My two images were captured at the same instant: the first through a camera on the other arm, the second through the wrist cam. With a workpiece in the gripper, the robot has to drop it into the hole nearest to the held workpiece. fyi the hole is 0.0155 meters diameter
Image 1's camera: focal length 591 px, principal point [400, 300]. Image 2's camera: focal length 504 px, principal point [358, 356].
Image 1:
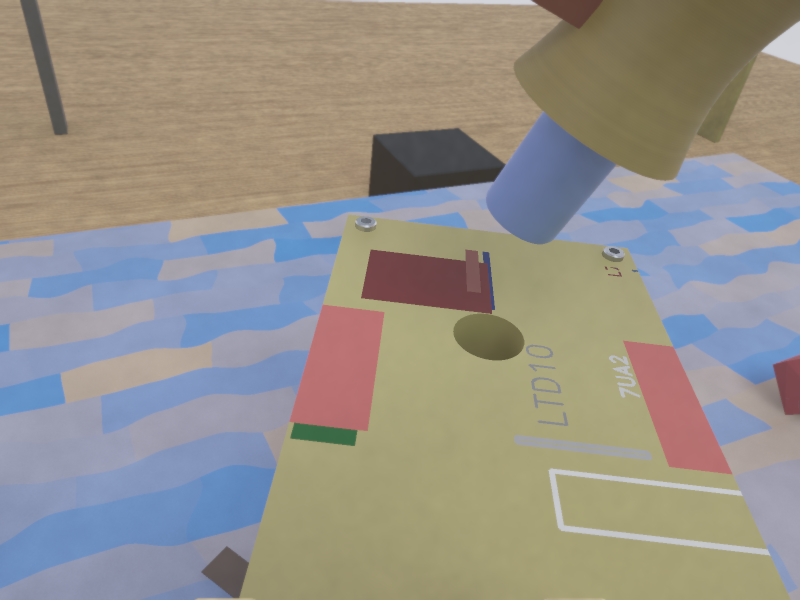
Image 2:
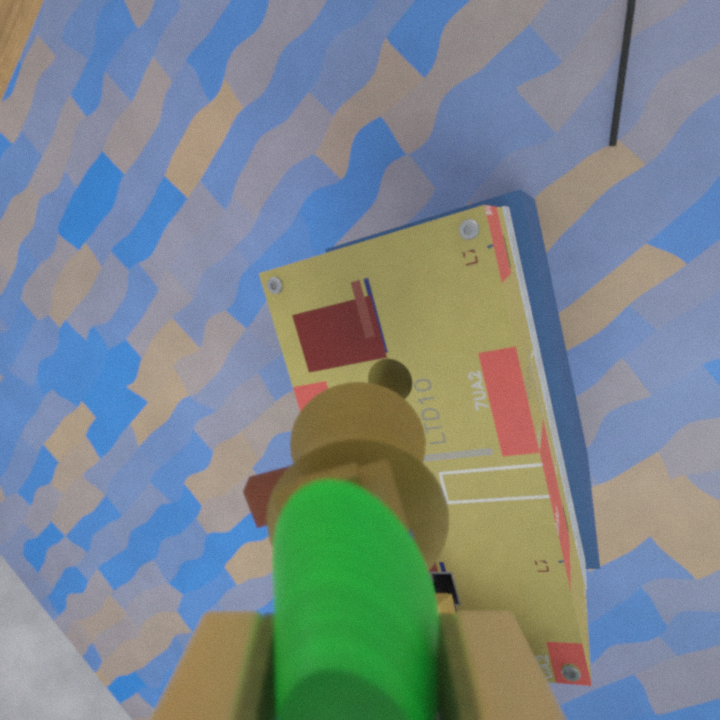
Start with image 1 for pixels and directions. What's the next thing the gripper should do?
Tilt the workpiece's tail end 21 deg left, pivoting on its tip. Then slide it straight in.
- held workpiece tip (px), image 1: [519, 216]
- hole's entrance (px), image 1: [488, 335]
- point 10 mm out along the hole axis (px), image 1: [497, 299]
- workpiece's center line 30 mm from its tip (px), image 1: [628, 74]
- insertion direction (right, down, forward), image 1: [-0.10, 0.80, 0.60]
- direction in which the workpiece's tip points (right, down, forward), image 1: [-0.44, 0.64, 0.63]
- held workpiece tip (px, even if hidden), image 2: [357, 412]
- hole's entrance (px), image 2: [389, 381]
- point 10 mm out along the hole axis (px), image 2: [380, 390]
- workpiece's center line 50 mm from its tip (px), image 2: [357, 511]
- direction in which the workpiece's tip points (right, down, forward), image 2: [0.00, -0.26, 0.97]
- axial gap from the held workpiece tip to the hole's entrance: 29.3 mm
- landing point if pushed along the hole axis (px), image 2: [390, 381]
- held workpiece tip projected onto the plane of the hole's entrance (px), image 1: [489, 336]
